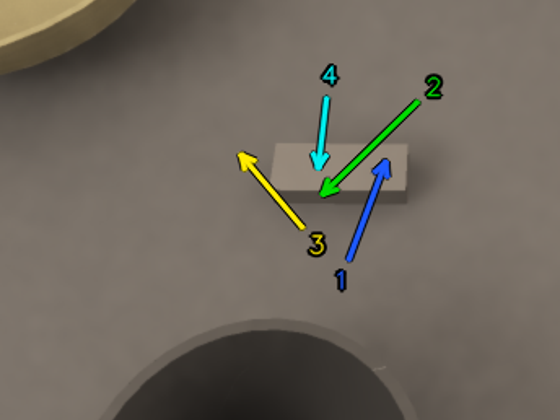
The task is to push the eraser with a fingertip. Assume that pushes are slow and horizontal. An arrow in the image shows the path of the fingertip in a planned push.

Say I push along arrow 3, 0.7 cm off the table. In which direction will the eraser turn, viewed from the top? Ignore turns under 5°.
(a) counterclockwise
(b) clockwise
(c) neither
b
